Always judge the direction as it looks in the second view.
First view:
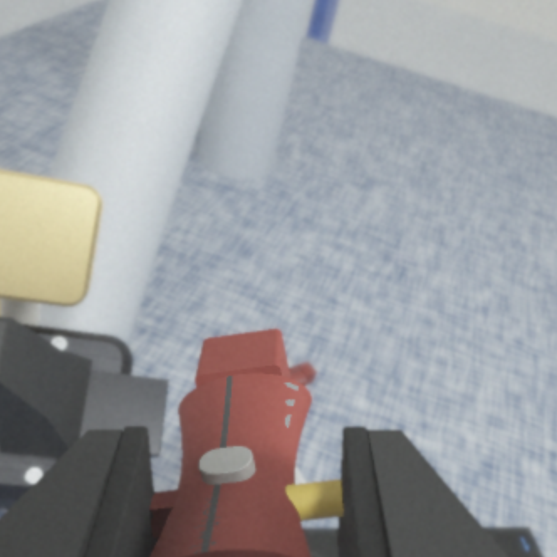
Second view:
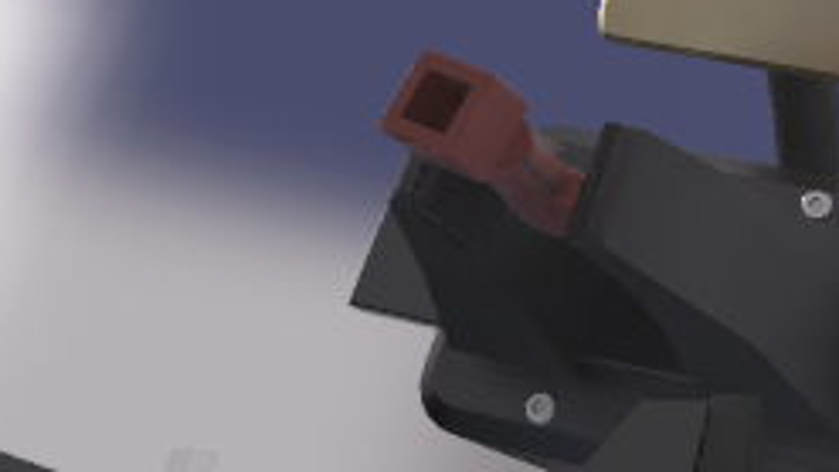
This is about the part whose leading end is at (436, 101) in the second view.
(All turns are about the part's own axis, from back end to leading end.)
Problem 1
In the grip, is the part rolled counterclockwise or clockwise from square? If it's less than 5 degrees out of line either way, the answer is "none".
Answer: clockwise
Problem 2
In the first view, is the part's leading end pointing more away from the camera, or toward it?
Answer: away
